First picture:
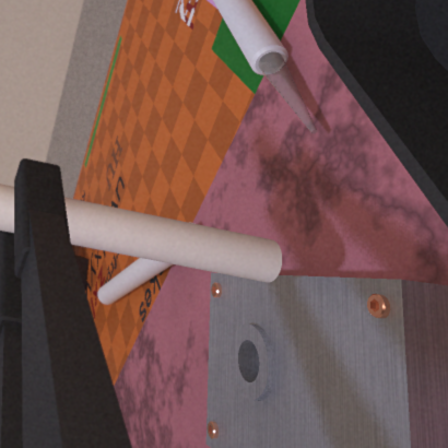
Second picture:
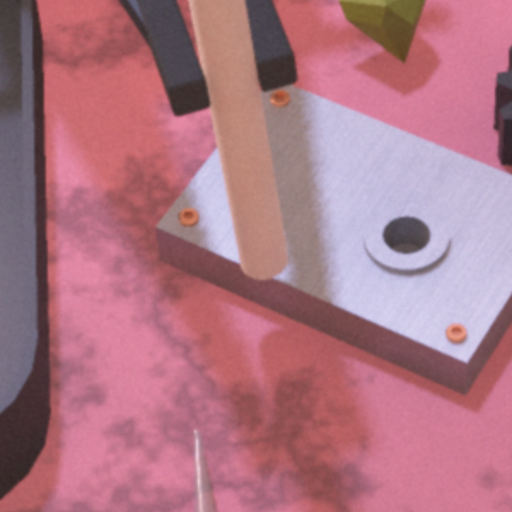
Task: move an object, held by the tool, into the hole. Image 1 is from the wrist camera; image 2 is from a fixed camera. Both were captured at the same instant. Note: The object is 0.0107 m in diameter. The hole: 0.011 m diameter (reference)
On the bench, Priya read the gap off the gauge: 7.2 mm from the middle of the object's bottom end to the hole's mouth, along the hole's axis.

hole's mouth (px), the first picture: x=248, y=360
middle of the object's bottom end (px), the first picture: x=268, y=260
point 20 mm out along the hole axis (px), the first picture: x=179, y=352
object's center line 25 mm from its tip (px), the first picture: x=175, y=242
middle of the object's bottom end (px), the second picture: x=264, y=260
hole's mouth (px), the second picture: x=406, y=235
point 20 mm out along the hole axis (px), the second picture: x=406, y=178
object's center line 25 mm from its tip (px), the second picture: x=251, y=190
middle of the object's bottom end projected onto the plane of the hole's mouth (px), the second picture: x=265, y=280
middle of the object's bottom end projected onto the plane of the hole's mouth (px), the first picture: x=295, y=264
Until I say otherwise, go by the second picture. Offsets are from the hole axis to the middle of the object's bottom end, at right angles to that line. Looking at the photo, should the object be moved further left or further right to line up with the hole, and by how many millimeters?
Further right, 31.9 mm
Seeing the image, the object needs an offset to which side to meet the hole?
The right
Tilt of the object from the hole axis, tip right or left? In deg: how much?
right, 4°
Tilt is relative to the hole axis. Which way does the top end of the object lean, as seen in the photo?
Left
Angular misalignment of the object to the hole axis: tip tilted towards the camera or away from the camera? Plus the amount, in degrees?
away, 1°
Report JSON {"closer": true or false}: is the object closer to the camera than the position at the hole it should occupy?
{"closer": true}
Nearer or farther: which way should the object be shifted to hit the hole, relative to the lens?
Farther
